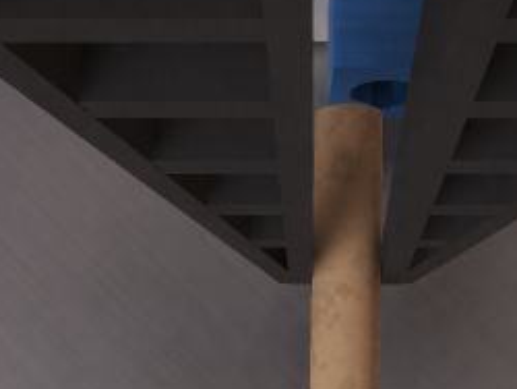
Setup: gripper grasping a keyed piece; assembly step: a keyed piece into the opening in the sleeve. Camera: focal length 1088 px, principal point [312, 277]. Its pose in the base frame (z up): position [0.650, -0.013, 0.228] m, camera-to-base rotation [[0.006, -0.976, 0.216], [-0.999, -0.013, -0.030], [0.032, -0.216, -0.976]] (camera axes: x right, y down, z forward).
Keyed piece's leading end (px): [349, 111]

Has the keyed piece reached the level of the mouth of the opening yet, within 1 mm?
No

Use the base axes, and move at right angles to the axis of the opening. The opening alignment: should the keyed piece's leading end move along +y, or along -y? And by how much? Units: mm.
-y, 5.8 mm

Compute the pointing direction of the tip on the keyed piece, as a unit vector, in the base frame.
[0.99, -0.01, 0.13]
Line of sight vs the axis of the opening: 68°
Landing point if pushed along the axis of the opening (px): [349, 76]

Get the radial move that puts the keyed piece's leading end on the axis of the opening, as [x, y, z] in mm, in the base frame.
[0.0, -5.8, -6.6]

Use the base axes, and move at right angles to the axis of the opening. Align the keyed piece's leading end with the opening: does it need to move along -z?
Yes
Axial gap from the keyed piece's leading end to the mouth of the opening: 5.3 mm

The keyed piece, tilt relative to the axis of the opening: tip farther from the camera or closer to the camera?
Closer
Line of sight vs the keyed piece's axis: 76°

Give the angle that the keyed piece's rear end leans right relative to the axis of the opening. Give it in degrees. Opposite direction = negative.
-1

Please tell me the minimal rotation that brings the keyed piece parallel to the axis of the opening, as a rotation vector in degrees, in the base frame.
[0, 8, 1]
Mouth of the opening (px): [385, 94]

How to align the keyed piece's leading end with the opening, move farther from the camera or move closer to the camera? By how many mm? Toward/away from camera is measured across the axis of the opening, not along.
Farther, 7.1 mm
